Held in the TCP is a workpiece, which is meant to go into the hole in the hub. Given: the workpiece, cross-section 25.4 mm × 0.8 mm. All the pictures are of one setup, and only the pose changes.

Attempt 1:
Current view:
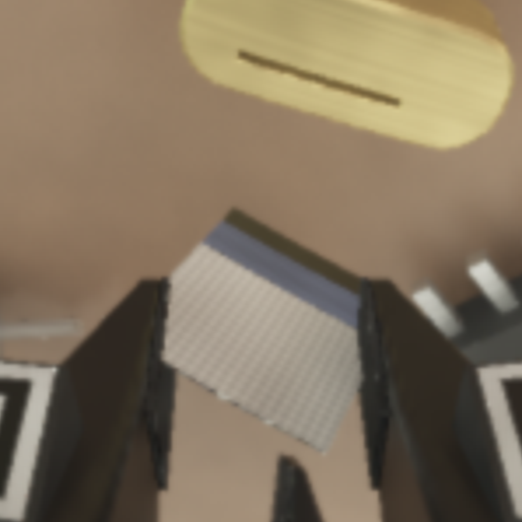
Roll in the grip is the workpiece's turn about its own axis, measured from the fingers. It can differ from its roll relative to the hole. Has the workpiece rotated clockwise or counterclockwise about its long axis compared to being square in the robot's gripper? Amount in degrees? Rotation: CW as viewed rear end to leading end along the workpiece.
Clockwise, 22°
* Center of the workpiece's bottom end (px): [314, 255]
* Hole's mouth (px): [320, 81]

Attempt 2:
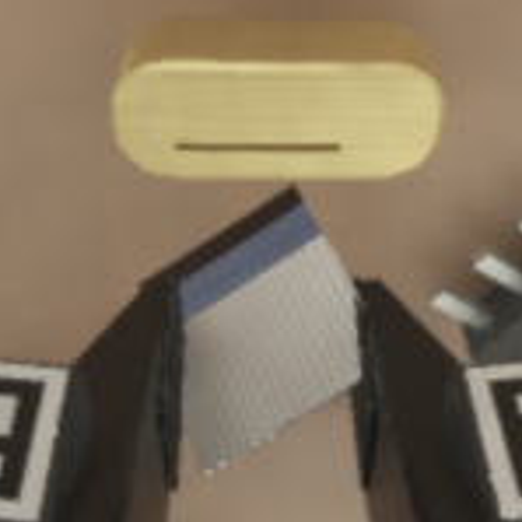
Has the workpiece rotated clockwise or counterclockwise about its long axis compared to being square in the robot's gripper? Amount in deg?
Counterclockwise, 31°
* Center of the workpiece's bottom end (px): [216, 236]
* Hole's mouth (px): [257, 149]

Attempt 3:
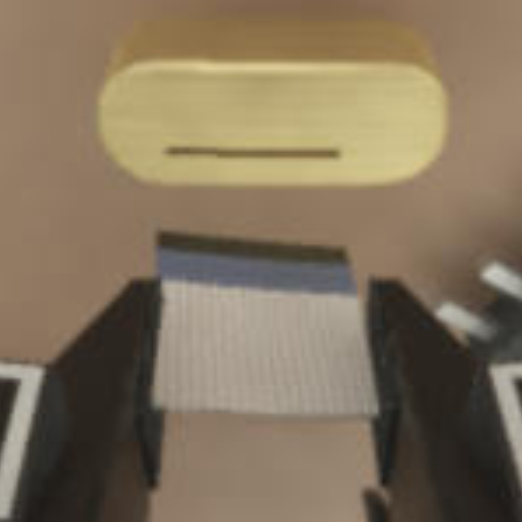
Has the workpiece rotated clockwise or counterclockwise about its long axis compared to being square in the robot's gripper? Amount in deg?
Clockwise, 10°
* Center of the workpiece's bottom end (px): [252, 242]
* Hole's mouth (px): [252, 154]

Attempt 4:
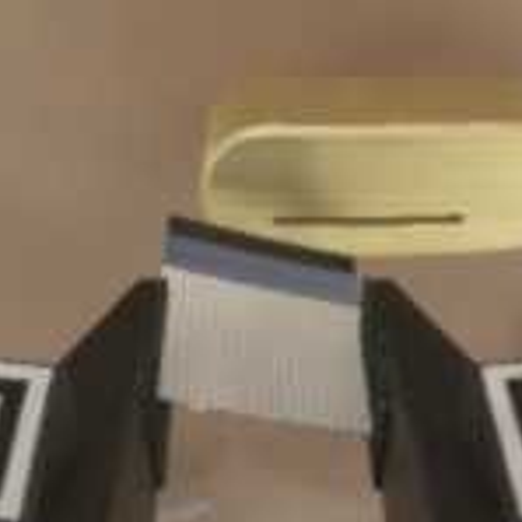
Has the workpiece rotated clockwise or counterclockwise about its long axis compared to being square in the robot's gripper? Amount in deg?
Clockwise, 17°
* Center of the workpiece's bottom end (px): [262, 238]
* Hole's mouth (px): [369, 223]

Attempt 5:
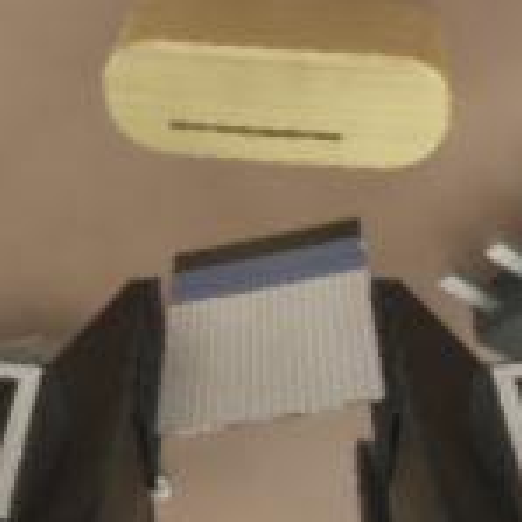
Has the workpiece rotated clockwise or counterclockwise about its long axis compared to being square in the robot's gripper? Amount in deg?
Counterclockwise, 16°
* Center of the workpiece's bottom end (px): [266, 238]
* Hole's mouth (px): [253, 132]

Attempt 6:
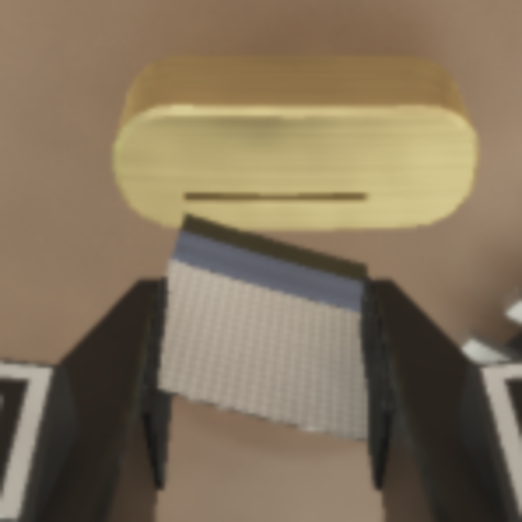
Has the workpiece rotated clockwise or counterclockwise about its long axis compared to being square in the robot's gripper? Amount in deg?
Clockwise, 17°
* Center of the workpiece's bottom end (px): [276, 242]
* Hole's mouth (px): [275, 199]

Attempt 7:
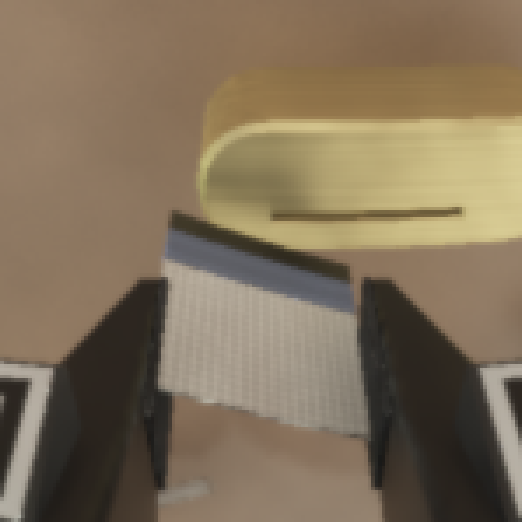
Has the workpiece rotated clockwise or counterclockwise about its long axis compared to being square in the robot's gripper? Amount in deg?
Clockwise, 22°
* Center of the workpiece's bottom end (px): [261, 241]
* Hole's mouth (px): [368, 216]

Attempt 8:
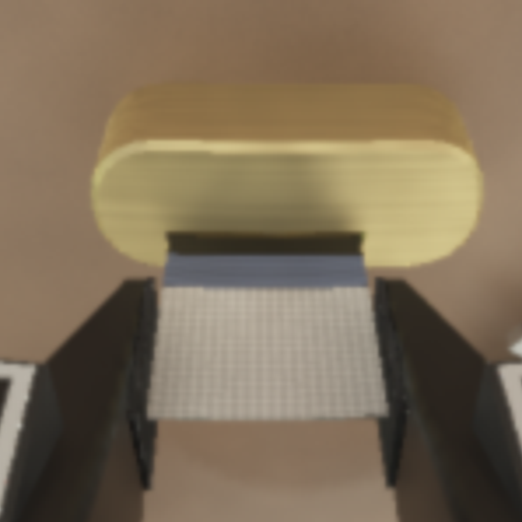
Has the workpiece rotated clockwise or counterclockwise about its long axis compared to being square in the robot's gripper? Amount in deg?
0°
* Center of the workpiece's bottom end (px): [265, 238]
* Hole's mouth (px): [265, 238]
